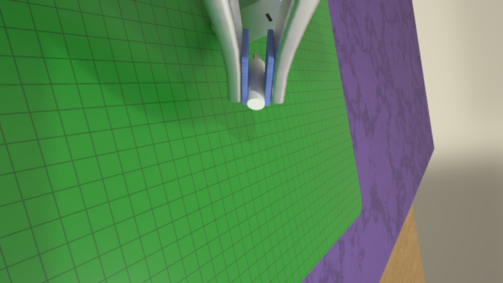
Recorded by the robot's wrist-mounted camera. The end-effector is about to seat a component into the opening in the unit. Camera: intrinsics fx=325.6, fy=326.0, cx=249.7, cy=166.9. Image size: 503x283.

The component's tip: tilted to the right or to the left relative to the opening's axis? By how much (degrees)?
14 degrees left
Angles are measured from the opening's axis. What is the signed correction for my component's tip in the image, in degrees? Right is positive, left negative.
14°
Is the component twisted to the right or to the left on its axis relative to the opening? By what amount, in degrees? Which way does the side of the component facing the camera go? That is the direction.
Can't tell exactly from this view: somewhere between 28 degrees left and 6 degrees right. A closer look or another angle would help.
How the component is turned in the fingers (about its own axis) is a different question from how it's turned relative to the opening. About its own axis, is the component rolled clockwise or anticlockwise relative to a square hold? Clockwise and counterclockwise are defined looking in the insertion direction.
Clockwise
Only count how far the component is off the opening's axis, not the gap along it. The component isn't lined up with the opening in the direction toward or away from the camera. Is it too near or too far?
Too far
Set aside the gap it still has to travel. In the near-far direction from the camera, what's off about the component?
It's too far from the camera.
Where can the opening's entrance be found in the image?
[268, 17]
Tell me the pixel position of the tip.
[256, 55]
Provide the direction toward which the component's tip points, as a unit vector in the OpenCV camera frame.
[0.02, -0.86, 0.50]
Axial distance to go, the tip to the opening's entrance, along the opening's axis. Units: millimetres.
9.6 mm
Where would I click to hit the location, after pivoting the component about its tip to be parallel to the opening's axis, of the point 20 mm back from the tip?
[245, 83]
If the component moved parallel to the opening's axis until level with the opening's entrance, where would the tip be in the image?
[261, 42]
